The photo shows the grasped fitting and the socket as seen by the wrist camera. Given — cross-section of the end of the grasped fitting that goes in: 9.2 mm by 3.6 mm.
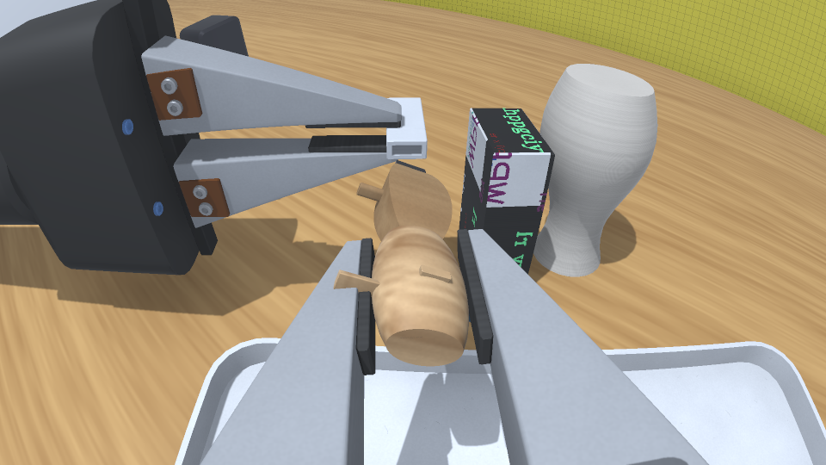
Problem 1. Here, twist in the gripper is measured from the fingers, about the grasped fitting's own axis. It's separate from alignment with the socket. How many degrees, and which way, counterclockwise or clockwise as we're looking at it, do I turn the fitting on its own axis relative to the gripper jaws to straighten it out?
27 degrees counterclockwise
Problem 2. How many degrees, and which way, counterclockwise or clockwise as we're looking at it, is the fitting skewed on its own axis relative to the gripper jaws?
27 degrees clockwise
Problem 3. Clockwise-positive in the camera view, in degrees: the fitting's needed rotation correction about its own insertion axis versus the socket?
-22°
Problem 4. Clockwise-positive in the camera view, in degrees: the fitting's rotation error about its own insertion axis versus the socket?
22°
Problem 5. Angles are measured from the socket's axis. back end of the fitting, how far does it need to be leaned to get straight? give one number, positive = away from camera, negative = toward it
+7°
